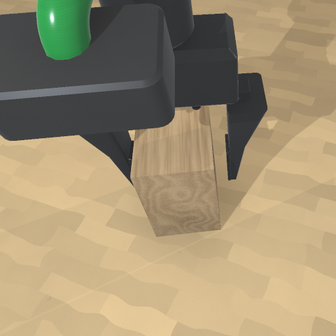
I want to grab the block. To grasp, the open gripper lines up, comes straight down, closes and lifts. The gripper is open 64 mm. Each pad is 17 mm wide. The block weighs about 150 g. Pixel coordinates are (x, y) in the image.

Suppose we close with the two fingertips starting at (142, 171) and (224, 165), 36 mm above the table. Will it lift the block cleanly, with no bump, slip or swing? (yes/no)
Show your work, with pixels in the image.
Way in: clear.
The fingers overlap it by 45 mm from their tips.
Width at the pads: 50 mm
Once gripped, the pads press on it head-on.
Weight: about 150 g
Center of mass: (181, 172), 7 mm horizontally from the middle of where it's gripped
The pads can hold that.
Answer: yes
